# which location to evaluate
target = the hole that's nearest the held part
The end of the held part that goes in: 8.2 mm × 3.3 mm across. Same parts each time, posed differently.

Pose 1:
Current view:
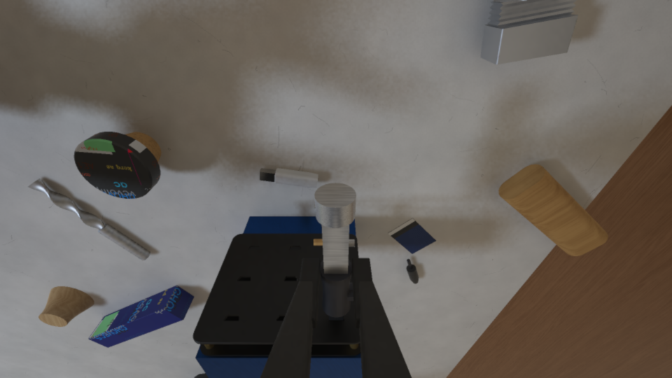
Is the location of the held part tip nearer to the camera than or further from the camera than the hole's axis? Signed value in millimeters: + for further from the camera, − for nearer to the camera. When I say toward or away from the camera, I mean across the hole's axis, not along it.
0.0
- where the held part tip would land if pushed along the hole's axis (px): (336, 317)
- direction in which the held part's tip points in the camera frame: [0.01, 0.81, 0.59]

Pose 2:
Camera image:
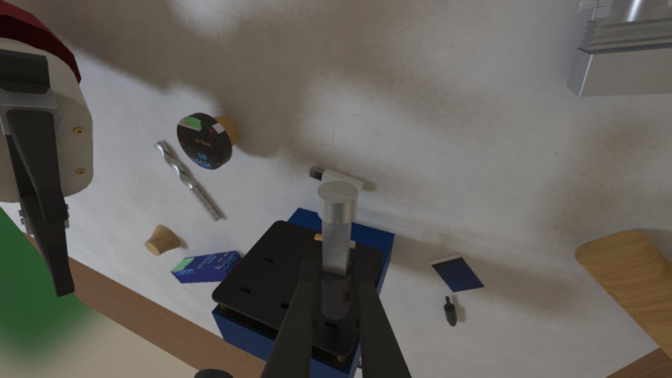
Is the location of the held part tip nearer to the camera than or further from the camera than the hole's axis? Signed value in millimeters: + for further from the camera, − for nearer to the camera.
-0.7
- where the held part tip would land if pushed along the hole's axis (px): (334, 325)
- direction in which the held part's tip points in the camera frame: [-0.02, 0.84, 0.55]

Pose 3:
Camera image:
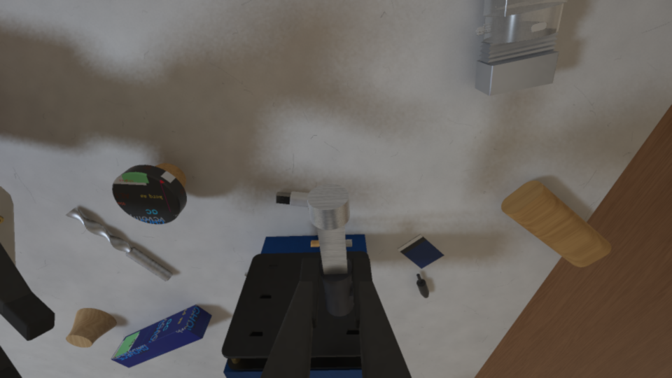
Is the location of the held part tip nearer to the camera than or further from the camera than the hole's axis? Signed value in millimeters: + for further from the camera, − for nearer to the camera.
-1.3
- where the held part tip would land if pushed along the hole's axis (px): (341, 333)
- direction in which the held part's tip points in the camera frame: [0.07, 0.80, 0.60]

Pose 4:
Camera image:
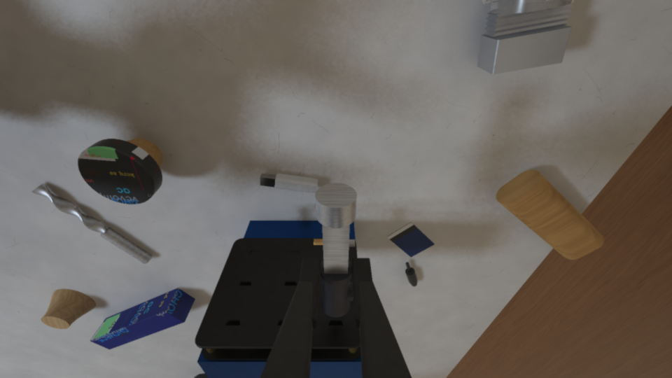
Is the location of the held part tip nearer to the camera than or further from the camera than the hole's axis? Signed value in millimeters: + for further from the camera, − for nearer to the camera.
0.0
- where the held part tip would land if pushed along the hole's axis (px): (336, 322)
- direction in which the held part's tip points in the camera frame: [0.00, 0.81, 0.59]

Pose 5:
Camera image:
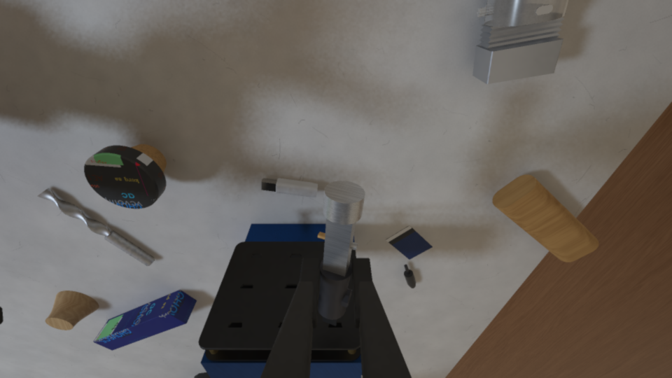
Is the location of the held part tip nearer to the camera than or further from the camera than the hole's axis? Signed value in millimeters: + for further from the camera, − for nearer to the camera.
-3.8
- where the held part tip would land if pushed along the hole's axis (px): (330, 330)
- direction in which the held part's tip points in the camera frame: [-0.08, 0.83, 0.55]

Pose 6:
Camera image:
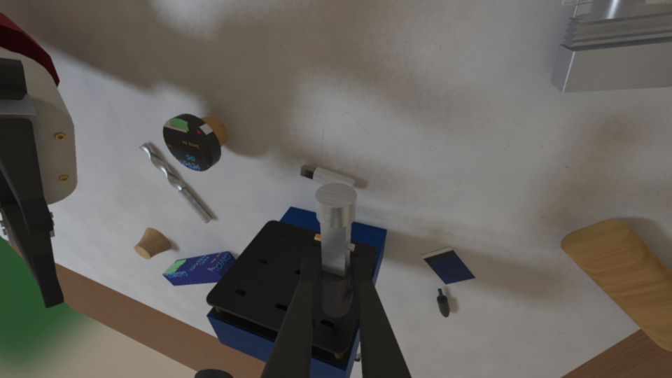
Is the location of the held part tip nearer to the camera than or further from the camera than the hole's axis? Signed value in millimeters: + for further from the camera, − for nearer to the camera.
0.0
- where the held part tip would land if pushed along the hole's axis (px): (336, 322)
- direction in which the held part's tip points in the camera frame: [0.00, 0.81, 0.59]

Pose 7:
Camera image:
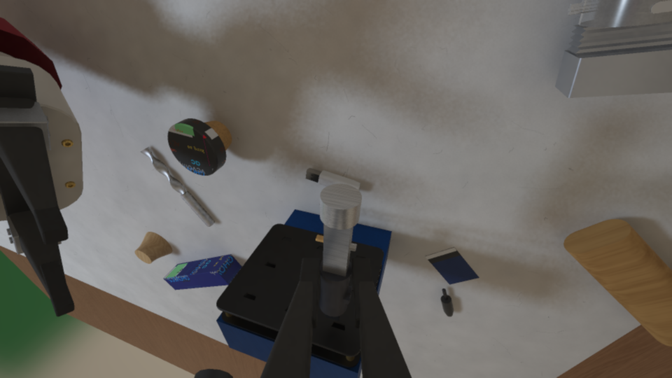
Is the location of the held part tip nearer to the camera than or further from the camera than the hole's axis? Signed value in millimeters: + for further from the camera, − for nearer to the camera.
1.0
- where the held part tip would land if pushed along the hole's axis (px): (332, 323)
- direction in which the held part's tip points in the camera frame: [-0.04, 0.80, 0.60]

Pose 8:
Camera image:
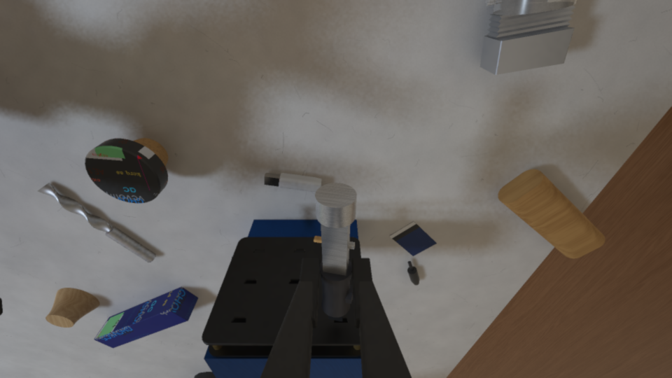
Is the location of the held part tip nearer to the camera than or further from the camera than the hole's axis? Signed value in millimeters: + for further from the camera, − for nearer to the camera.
-2.0
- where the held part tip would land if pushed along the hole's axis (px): (335, 323)
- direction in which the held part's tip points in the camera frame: [0.00, 0.81, 0.59]
